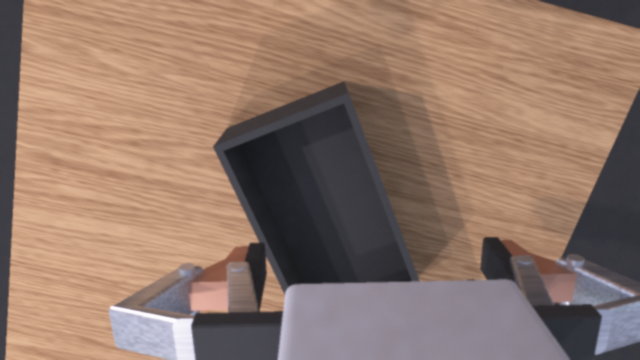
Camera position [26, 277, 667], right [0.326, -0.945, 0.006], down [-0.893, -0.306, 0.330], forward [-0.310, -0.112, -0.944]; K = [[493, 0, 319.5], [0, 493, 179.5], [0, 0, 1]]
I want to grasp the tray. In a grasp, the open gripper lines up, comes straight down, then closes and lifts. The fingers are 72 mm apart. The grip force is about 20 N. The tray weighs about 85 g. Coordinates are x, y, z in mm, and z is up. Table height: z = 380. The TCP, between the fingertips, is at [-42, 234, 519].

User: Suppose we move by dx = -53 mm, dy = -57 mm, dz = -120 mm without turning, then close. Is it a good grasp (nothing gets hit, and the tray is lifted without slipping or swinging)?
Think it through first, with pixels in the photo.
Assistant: Open fingertips: [349, 263] and [467, 260]
Their height above the table: 19 mm
Way in: clear.
The fingers overlap it by 23 mm from their tips.
Width at the pads: 7 mm
Once gripped, the pads press on it head-on.
Weight: about 85 g
Center of mass: [328, 216], 57 mm horizontally from the middle of where it's gripped
The pads can hold that.
Answer: Yes
